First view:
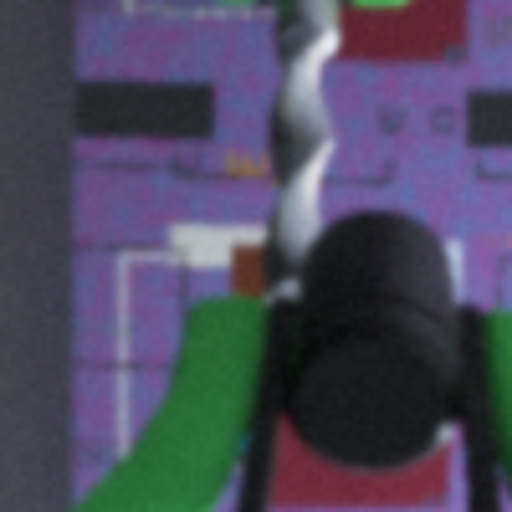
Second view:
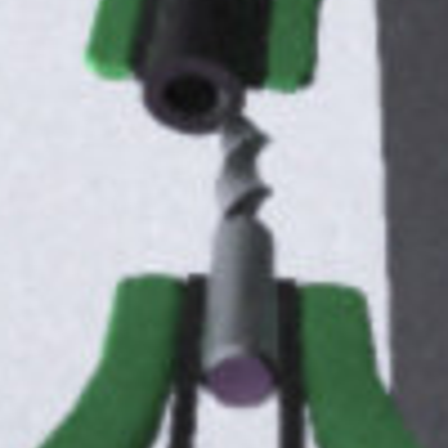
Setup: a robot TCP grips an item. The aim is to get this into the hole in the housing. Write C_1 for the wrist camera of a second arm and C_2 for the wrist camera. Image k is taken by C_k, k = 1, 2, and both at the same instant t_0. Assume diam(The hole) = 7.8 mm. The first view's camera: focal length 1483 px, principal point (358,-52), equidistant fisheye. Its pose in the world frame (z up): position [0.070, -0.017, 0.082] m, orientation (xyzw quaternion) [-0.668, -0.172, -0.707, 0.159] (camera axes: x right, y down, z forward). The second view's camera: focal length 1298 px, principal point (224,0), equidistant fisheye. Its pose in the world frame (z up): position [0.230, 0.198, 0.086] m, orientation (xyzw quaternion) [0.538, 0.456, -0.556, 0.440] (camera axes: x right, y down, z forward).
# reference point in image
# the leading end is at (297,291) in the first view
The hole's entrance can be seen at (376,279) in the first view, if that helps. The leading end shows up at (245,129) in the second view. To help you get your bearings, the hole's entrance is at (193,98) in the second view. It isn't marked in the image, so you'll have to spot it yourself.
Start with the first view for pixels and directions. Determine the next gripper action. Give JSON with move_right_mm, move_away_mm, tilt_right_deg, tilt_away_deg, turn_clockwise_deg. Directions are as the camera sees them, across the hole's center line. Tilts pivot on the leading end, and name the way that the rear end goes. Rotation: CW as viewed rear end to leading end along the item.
{"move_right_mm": 7.6, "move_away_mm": -3.2, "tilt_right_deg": 4, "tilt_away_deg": 24, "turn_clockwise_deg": 0}
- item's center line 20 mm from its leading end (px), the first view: (300,147)
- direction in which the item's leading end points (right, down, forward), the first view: [0.01, 0.61, -0.80]
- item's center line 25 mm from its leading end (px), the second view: (243,200)
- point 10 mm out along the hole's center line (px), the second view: (185,148)
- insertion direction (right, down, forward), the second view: [0.09, -0.62, 0.78]
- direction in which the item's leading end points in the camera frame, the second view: [0.02, -0.25, 0.97]
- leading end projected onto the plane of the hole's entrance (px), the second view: (247,117)
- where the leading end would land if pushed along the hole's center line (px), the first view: (295,302)
